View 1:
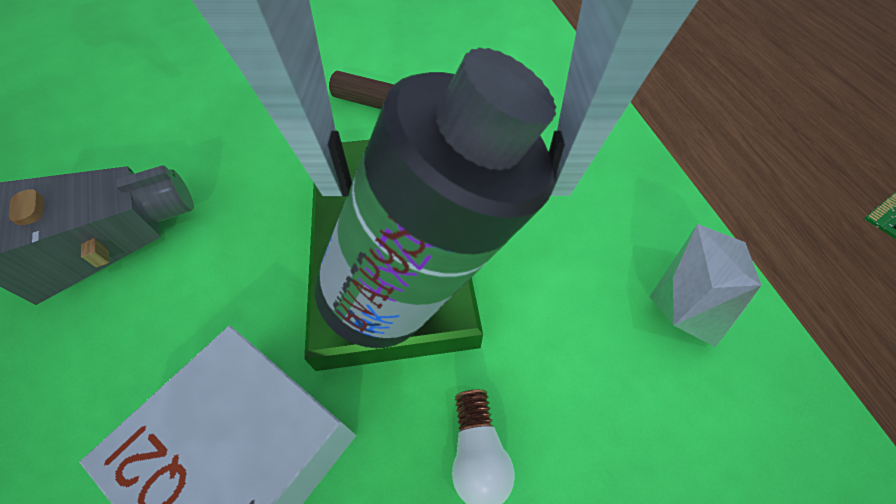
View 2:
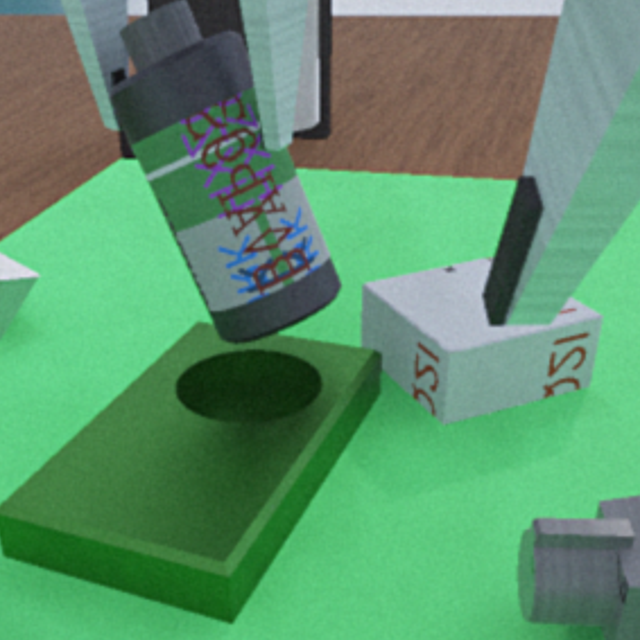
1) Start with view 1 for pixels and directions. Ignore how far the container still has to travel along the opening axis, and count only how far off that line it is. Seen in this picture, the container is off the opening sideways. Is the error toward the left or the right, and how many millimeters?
Toward the left, 7 mm

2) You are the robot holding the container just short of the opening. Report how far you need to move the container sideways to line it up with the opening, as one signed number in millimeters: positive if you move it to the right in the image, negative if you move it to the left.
+7 mm

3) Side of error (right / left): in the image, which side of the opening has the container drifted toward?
Left

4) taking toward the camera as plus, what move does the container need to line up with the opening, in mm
-19 mm

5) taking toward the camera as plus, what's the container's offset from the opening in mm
+19 mm

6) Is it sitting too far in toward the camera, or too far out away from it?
Too far in toward the camera

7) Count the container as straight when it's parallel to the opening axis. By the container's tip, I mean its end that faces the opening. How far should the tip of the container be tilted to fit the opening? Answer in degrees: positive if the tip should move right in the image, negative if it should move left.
+24°

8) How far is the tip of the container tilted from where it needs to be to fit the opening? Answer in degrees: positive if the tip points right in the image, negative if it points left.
-24°
